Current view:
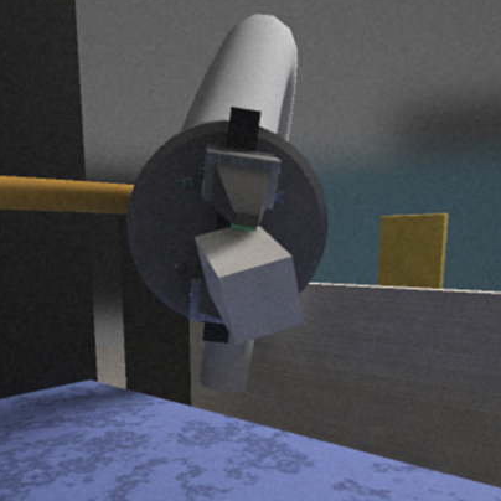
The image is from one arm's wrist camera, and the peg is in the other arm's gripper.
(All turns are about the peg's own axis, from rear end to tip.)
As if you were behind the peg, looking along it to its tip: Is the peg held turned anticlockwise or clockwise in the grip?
Clockwise
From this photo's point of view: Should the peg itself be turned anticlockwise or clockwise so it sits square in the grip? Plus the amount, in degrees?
Clockwise, 21°
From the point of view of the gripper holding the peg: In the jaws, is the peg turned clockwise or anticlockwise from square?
Clockwise
